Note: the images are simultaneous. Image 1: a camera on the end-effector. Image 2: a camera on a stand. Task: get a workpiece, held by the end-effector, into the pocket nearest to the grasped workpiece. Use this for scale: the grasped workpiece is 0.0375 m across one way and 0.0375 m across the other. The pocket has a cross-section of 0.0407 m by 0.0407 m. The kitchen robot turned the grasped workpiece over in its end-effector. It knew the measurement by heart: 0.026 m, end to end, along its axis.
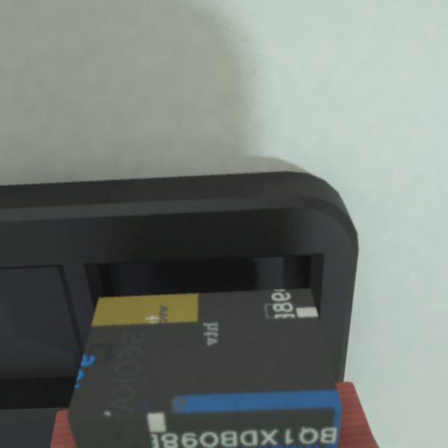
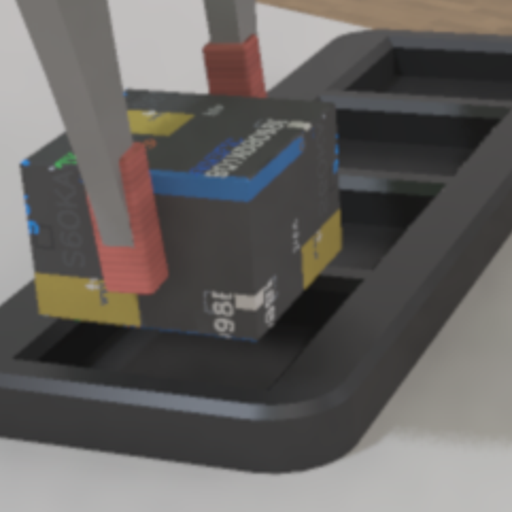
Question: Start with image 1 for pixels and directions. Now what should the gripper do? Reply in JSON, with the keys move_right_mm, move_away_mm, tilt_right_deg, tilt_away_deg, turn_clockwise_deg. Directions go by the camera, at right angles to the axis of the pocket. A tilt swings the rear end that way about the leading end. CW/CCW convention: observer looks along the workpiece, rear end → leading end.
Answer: {"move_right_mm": 0.0, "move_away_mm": 0.8, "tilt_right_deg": 0, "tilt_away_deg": 0, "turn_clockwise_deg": 0}
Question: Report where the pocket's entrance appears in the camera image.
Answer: [209, 345]
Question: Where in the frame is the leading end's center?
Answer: [209, 365]
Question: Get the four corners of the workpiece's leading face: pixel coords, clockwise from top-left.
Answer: [102, 298], [307, 289], [300, 422], [129, 428]
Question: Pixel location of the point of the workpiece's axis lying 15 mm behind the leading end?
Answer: [210, 432]
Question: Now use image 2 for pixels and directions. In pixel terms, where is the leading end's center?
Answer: [195, 283]
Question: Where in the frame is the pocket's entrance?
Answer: [194, 317]
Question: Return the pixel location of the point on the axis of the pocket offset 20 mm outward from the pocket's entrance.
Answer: [183, 202]
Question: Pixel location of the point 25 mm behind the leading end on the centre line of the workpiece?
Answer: [182, 135]
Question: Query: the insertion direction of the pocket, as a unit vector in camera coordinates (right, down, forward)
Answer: [0.05, 0.86, 0.51]
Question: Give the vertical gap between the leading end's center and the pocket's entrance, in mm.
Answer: 6.2 mm
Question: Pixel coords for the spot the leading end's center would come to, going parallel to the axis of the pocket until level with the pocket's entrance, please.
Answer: [198, 318]
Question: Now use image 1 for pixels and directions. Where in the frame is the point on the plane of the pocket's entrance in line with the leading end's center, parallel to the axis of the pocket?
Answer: [209, 342]
